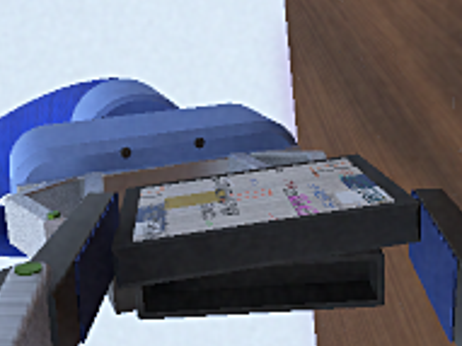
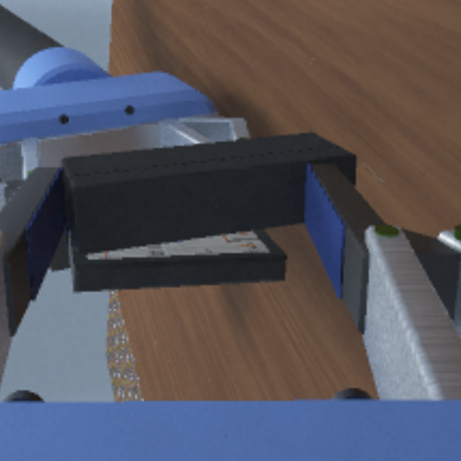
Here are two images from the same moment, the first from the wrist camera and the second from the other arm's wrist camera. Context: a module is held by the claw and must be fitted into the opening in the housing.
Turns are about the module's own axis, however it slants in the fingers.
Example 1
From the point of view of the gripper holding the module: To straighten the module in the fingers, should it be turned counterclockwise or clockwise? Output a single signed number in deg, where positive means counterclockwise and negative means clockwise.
-7
